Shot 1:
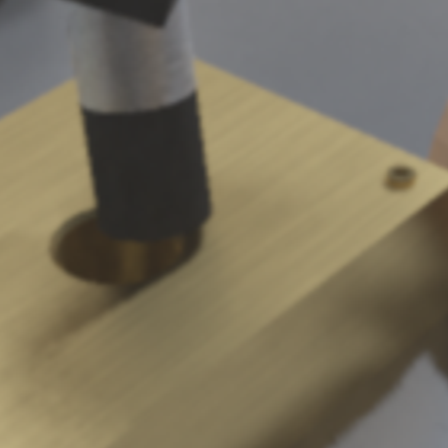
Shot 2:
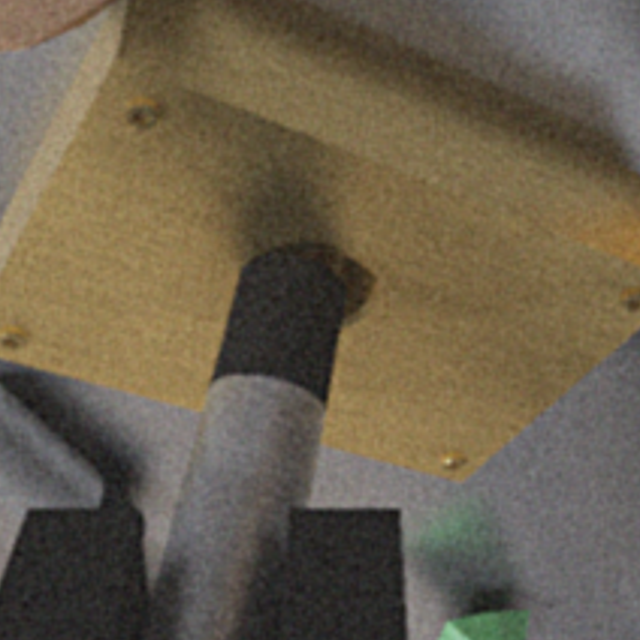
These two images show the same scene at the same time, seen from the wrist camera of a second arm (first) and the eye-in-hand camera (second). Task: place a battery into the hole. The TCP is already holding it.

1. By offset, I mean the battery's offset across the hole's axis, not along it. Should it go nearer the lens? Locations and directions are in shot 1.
Yes

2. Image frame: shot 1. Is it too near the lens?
No

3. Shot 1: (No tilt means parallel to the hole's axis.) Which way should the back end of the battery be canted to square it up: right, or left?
It should be canted right.

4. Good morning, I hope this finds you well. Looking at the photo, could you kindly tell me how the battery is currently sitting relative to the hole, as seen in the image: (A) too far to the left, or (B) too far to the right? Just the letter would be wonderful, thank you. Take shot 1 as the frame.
B

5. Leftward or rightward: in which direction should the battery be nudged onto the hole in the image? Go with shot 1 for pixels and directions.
Leftward

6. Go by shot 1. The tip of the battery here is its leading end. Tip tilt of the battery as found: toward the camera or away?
As found, the tip is tilted 13.6° toward the camera.
